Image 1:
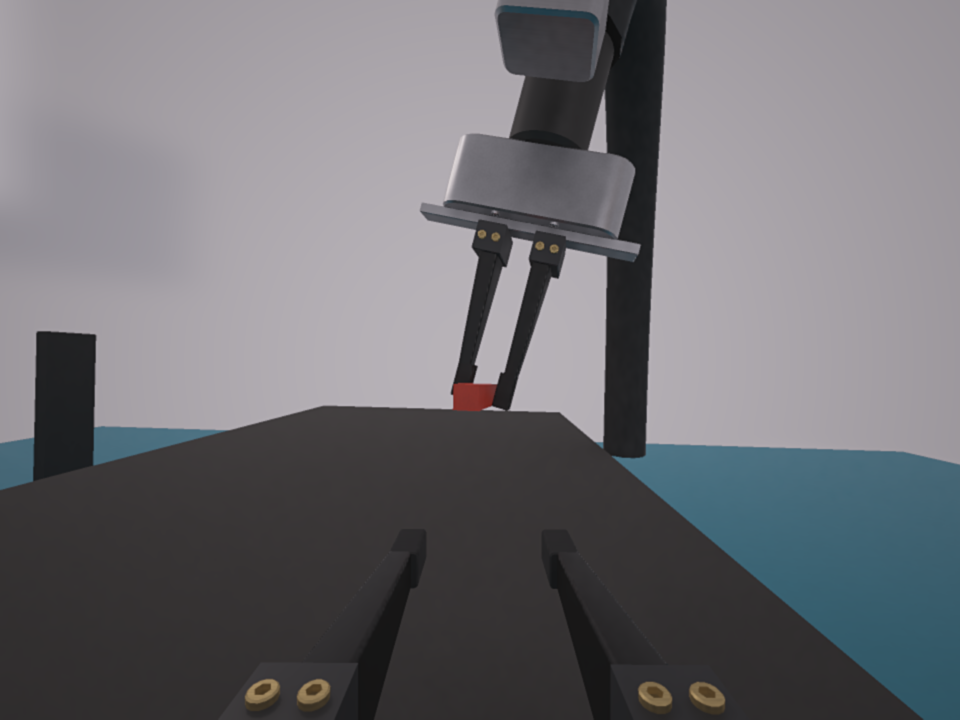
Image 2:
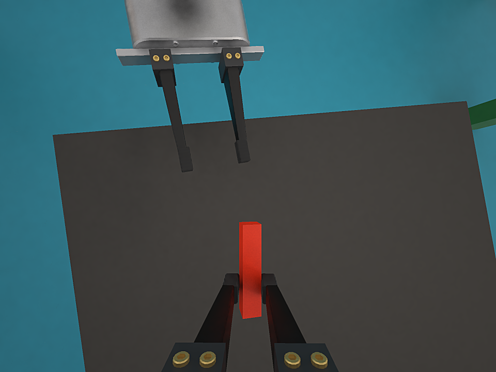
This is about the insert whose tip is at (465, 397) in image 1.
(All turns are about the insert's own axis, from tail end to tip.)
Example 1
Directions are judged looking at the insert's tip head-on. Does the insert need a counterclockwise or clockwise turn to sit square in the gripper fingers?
clockwise
